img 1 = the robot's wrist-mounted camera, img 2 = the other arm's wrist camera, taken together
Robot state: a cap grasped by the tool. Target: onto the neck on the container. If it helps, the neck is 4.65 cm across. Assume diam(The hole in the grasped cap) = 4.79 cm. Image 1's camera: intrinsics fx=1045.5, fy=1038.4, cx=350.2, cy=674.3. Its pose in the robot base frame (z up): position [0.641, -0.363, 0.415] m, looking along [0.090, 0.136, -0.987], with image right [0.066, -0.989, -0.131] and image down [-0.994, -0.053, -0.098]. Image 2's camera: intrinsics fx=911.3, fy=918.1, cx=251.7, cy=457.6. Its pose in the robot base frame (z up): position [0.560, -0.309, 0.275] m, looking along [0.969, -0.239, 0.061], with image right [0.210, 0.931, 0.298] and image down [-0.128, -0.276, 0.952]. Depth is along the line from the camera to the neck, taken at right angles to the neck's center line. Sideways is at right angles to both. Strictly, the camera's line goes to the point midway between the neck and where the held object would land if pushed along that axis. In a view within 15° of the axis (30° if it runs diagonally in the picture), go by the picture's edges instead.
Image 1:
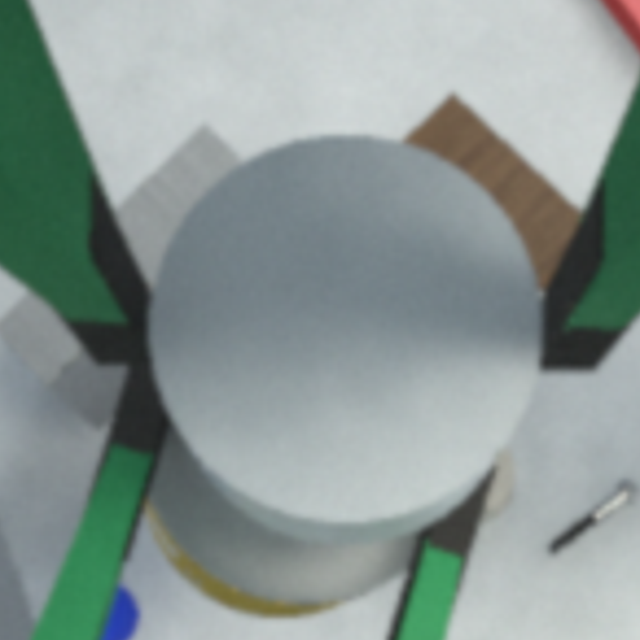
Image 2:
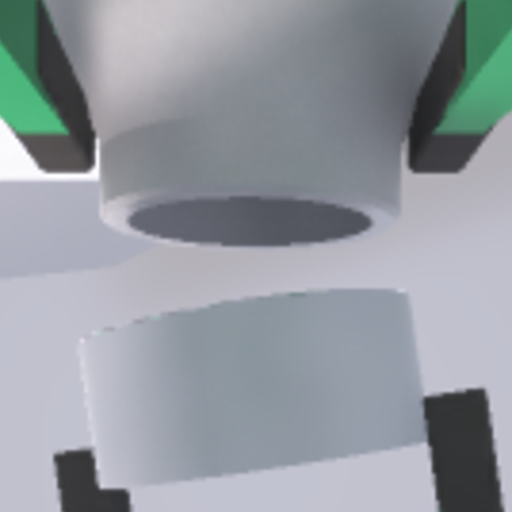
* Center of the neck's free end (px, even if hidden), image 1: (330, 390)
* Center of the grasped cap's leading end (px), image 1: (345, 377)
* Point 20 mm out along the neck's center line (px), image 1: (350, 353)
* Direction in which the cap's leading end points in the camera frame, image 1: [-0.01, 0.02, 1.00]
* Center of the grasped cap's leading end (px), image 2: (244, 324)
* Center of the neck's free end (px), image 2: (249, 225)
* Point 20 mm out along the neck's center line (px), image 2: (248, 354)
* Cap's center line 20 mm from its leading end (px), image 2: (262, 452)
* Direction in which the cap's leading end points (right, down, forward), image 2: [-0.15, -0.99, -0.02]
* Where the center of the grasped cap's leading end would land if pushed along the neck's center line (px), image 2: (244, 222)
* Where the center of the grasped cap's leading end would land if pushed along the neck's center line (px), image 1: (331, 404)

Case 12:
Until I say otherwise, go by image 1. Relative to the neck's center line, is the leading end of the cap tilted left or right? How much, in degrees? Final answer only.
Right, 8°

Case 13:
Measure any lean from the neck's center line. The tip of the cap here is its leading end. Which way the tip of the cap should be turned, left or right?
It should be turned to the left.

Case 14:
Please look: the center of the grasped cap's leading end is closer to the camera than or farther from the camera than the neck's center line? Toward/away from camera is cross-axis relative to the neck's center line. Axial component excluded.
Closer
